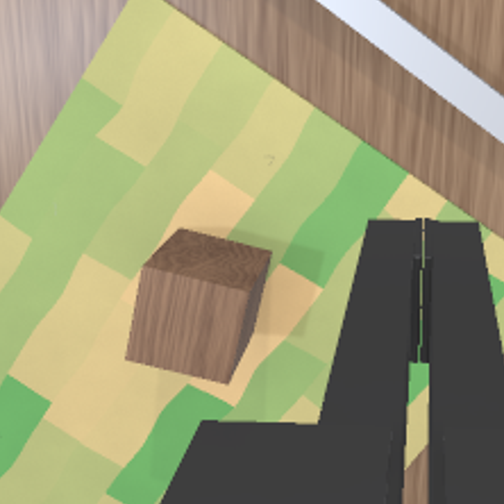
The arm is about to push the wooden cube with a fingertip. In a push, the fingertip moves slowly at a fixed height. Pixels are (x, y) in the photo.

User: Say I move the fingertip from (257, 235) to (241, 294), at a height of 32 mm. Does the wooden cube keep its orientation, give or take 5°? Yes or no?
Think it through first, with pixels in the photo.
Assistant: In the photo, it goes mostly down.
The center of mass is at (202, 302). Projected to the push's height, it's at (192, 317).
The push's line passes right of the center of mass.
Pushing down, right of the center of mass, turns it clockwise.
Answer: No
